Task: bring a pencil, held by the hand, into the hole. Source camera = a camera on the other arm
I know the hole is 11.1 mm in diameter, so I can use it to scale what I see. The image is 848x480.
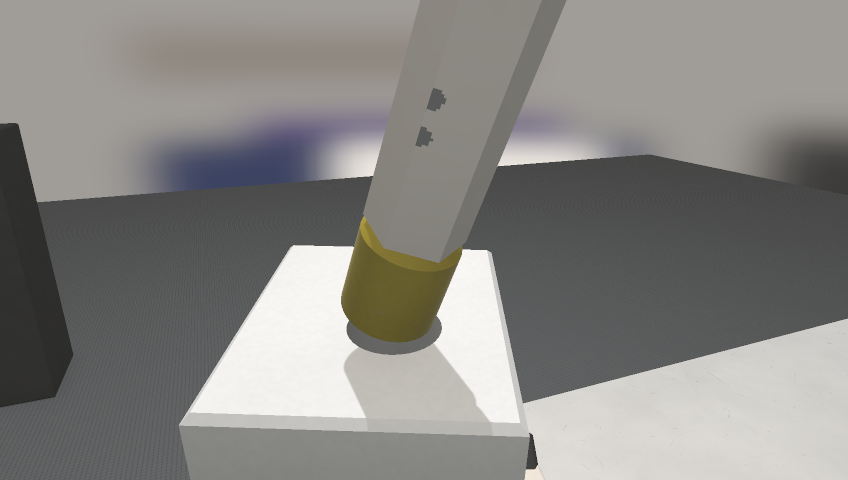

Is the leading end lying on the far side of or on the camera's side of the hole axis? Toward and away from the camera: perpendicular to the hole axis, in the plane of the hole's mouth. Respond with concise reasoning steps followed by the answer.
Leading end at (386, 312), hole at (394, 326)
Gap along the axis ≈ 3.6 mm
Pushed straight in, it lands at (386, 340)
Its miss has a component of 13.6 px towards the camera
Scale that way ≈ 4.94 px/mm
Offset = 13.6 / 4.94 = 2.8 mm
Answer: camera's side
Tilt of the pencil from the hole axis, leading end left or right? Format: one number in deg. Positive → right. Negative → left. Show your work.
Leading end at (386, 312)
20 mm back along its center line: (441, 151)
If it were straight, that would be at (383, 127)
The difference has a component of 56.0 px right
At about 11.06 px/mm, that's 56.0 / 11.06 = 5.1 mm
Its back end leans asin(5.1 / 20) = 15° that way, so its leading end points left
Answer: -15
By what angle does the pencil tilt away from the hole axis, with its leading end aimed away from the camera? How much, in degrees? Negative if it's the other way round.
13
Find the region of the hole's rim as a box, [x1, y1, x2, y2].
[346, 302, 441, 354]
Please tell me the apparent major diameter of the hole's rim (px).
95 px
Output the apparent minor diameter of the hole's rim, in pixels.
52 px
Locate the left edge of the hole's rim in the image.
(346, 327)
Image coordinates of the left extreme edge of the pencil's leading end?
(348, 306)
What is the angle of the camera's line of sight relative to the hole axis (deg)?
57 deg
